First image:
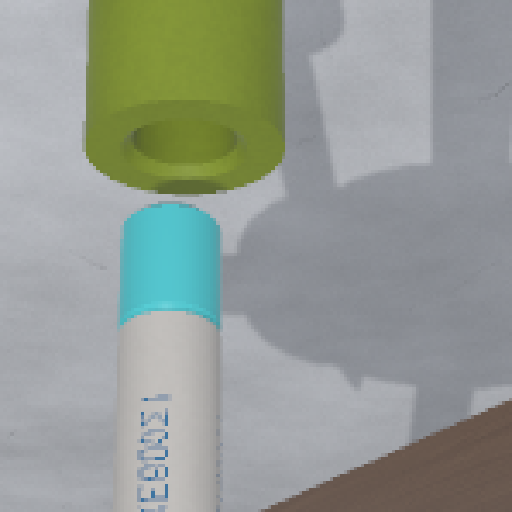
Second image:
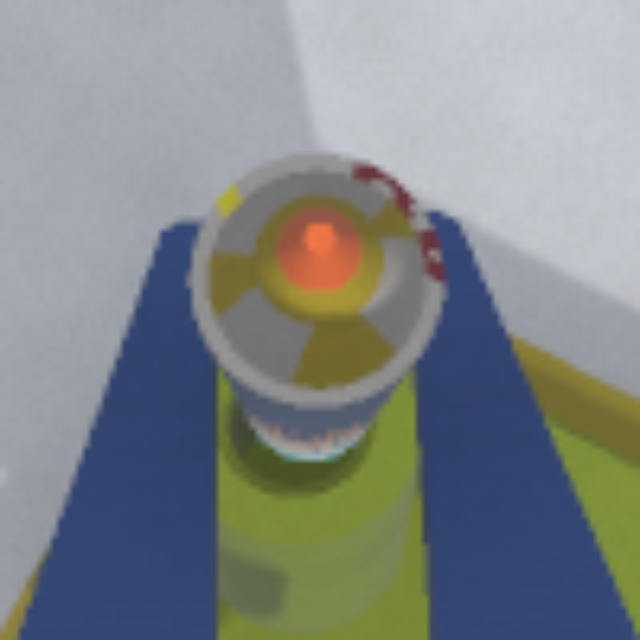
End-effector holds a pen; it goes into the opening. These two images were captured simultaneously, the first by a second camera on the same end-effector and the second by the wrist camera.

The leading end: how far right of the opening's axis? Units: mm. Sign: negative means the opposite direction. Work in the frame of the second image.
1
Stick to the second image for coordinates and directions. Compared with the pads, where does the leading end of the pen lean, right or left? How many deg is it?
0°
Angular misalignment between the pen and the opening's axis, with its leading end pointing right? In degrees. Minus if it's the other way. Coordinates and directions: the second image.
0
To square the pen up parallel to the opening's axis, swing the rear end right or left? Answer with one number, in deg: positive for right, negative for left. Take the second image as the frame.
0
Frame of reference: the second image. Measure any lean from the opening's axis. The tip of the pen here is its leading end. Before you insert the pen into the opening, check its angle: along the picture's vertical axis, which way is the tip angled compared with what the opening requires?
Up
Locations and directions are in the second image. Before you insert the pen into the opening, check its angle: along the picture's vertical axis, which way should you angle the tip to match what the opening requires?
Down
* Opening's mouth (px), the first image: (184, 150)
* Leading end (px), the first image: (171, 225)
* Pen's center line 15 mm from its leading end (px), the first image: (169, 347)
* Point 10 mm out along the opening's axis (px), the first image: (183, 234)
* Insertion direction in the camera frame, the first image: [0.01, -0.96, 0.29]
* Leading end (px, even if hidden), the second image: (310, 395)
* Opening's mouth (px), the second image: (294, 415)
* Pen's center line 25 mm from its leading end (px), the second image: (311, 381)
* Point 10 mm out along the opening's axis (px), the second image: (293, 393)
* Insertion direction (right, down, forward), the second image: [0.00, 0.18, 0.98]
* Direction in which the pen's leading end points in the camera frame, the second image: [-0.01, 0.03, 1.00]
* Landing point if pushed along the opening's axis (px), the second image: (310, 415)
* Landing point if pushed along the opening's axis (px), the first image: (172, 149)
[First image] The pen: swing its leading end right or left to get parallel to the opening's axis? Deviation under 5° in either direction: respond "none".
none
